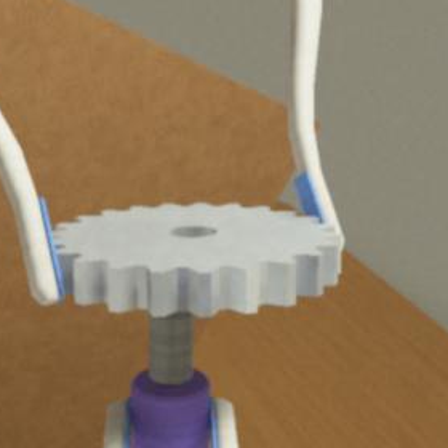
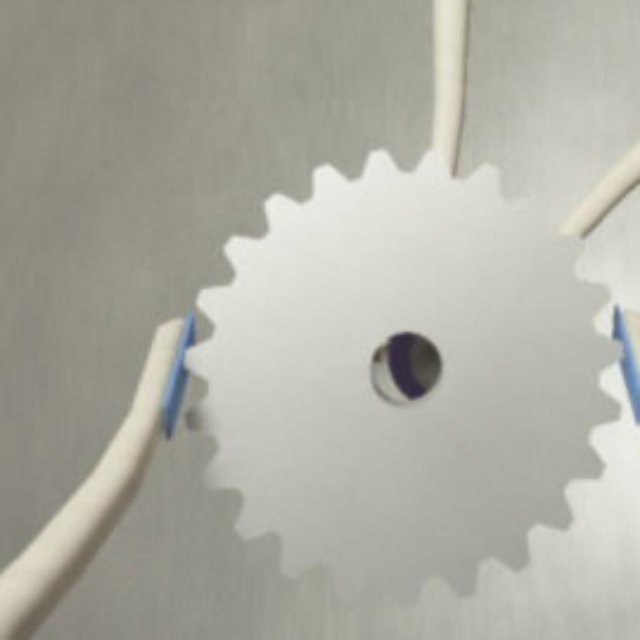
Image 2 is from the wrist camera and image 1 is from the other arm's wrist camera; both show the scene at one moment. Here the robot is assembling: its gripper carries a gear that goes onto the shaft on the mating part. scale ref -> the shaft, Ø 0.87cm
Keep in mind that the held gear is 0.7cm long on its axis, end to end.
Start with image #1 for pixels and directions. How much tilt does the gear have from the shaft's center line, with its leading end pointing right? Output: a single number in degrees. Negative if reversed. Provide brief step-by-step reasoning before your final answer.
Leading end at (193, 268)
10 mm back along its center line: (192, 218)
If it were straight, that would be at (193, 218)
The difference has a component of 1.0 px left
At about 5.22 px/mm, that's 1.0 / 5.22 = 0.2 mm
Its rear end leans asin(0.2 / 10) = 1° that way, so its leading end points right
Answer: 1

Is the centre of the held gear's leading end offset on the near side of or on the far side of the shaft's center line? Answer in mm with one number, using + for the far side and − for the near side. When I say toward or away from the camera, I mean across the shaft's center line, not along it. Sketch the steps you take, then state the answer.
Leading end at (193, 268), shaft at (171, 305)
Gap along the axis ≈ 6.7 mm
Pushed straight on, it lands at (193, 301)
Its miss has a component of 4.1 px to the far side
Scale that way ≈ 1.84 px/mm
Offset = 4.1 / 1.84 = 2.2 mm
Answer: 2.2

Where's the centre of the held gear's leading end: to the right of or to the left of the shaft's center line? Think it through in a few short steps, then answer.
Leading end at (193, 268), shaft at (171, 305)
Gap along the axis ≈ 6.7 mm
Pushed straight on, it lands at (193, 301)
Its miss has a component of 22.0 px right
Scale that way ≈ 5.14 px/mm
Offset = 22.0 / 5.14 = 4.3 mm
Answer: Right

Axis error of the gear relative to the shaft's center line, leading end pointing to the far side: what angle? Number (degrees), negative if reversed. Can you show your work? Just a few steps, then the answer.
Leading end at (193, 268)
10 mm back along its center line: (192, 218)
If it were straight, that would be at (193, 218)
The difference has a component of 0.5 px to the far side
At about 1.32 px/mm, that's 0.5 / 1.32 = 0.4 mm
Its rear end leans asin(0.4 / 10) = 2° that way, so its leading end points to the near side
Answer: -2
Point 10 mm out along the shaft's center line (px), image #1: (171, 255)
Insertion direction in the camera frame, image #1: [-0.02, 0.97, 0.23]
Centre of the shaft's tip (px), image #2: (441, 360)
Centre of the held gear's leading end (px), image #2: (406, 364)
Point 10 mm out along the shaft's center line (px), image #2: (443, 364)
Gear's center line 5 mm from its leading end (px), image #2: (406, 368)
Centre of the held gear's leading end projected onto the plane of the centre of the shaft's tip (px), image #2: (406, 361)
